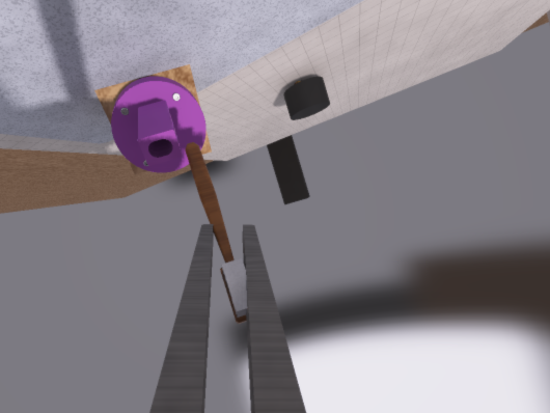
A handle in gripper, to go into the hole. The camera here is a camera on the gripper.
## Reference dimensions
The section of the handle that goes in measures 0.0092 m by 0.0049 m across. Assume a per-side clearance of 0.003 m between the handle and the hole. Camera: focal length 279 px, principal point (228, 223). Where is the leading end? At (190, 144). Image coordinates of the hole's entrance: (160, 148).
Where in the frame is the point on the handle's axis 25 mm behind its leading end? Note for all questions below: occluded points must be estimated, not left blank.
(200, 172)
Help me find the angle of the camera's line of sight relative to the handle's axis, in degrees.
41.0 degrees
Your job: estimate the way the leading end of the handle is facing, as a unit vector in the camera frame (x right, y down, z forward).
[-0.29, -0.80, 0.53]
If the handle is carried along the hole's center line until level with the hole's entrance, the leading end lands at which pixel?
(190, 142)
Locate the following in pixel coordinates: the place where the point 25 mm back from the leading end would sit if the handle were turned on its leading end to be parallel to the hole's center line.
(197, 161)
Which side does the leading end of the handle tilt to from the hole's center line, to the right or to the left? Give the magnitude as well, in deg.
left, 1.2 degrees
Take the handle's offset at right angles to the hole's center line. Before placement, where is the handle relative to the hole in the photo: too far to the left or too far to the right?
It's too far to the right.
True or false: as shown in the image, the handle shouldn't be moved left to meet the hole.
False
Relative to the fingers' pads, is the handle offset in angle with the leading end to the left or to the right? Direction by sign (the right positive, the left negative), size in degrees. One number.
-16.8
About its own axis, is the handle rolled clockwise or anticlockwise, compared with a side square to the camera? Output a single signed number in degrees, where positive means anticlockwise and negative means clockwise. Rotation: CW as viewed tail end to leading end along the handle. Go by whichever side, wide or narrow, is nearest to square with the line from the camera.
-4.0
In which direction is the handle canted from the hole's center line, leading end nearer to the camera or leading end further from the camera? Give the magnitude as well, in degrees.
nearer, 17.6 degrees
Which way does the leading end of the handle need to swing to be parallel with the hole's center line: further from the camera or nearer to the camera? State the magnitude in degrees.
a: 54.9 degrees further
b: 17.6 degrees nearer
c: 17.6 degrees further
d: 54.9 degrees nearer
c
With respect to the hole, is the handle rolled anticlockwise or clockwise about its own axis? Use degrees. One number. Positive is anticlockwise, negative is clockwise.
-2.2
